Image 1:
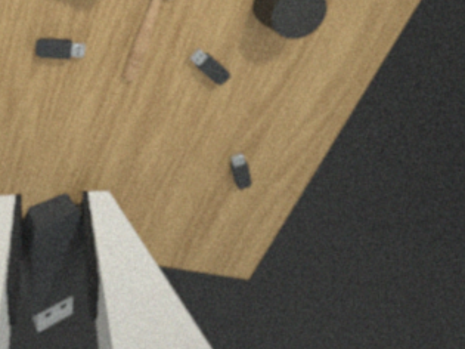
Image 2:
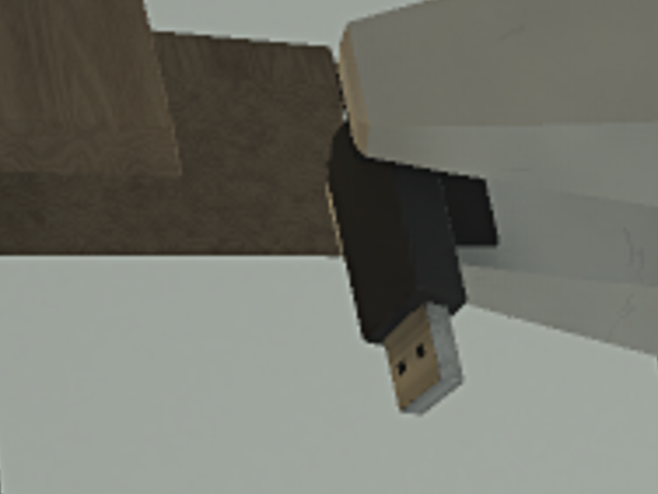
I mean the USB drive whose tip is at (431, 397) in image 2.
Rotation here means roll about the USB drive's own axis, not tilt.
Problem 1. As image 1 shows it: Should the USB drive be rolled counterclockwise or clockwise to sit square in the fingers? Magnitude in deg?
24° clockwise
